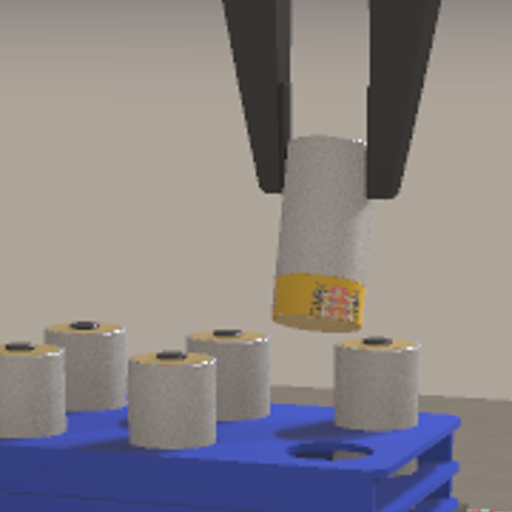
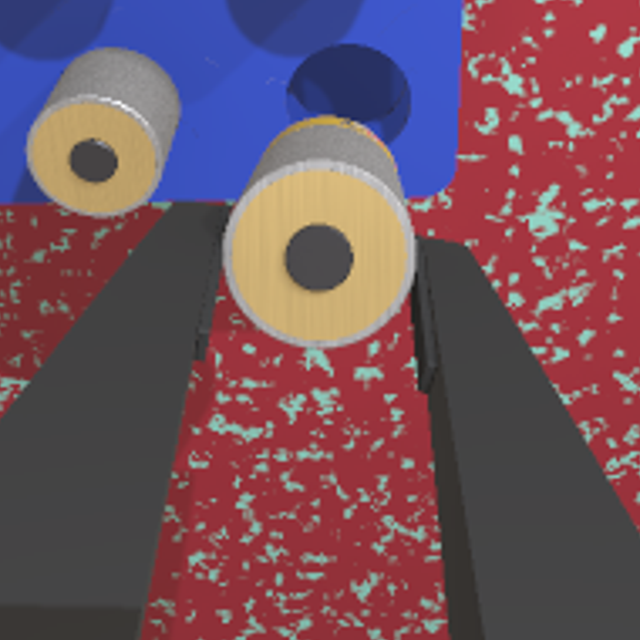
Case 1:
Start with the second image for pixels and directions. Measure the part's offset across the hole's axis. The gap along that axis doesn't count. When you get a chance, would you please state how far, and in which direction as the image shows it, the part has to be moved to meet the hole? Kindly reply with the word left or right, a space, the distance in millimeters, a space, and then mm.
right 4.1 mm

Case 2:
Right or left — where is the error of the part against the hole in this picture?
Left

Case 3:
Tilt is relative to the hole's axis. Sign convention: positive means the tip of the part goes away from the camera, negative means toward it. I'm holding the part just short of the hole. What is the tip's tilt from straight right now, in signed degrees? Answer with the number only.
19

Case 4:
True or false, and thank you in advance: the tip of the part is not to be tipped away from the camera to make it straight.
True

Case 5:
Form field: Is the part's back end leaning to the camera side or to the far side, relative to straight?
The back end leans 19° to the camera side.
